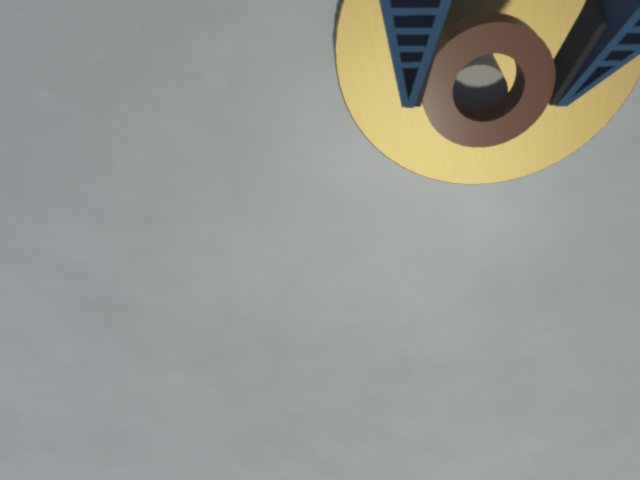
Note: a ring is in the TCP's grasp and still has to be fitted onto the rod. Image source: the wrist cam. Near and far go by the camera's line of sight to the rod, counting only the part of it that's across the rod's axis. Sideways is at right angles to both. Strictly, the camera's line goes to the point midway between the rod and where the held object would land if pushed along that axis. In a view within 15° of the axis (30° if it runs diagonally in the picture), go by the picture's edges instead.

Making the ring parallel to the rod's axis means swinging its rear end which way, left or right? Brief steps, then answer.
Leading end at (481, 76)
10 mm back along its center line: (489, 90)
If it were straight, that would be at (486, 90)
The difference has a component of 2.4 px right
At about 3.83 px/mm, that's 2.4 / 3.83 = 0.6 mm
Its rear end leans asin(0.6 / 10) = 3° that way, so its leading end points left
Answer: left
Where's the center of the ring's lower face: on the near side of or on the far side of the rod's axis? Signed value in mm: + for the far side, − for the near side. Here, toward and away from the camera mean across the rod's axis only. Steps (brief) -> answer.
Leading end at (481, 76), rod at (476, 94)
Gap along the axis ≈ 2.3 mm
Pushed straight on, it lands at (479, 73)
Its miss has a component of 17.9 px to the near side
Scale that way ≈ 3.11 px/mm
Offset = 17.9 / 3.11 = 5.8 mm
Answer: -5.8
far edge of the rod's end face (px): (486, 120)
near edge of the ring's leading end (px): (458, 20)
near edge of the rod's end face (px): (465, 68)
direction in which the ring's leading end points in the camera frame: [-0.02, -0.59, 0.81]
